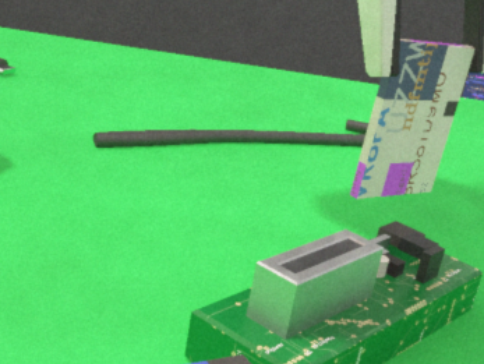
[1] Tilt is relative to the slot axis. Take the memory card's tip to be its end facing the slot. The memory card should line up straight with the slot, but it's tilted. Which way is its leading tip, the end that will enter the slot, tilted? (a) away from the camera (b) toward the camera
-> b
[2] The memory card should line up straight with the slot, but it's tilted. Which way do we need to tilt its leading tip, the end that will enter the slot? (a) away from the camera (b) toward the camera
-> a
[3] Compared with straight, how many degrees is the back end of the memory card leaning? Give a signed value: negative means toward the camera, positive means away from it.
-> +3°
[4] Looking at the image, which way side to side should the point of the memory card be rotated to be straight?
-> Right
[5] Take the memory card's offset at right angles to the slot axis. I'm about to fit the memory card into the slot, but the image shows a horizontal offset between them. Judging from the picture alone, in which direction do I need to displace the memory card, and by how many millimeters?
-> Left, 11.3 mm.
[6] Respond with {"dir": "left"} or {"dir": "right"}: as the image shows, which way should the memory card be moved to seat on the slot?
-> {"dir": "left"}
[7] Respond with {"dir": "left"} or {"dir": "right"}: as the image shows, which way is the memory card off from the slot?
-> {"dir": "right"}
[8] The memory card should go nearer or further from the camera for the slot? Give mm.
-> Further, 3.8 mm.
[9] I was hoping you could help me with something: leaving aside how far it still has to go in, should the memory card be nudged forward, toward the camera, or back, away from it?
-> back
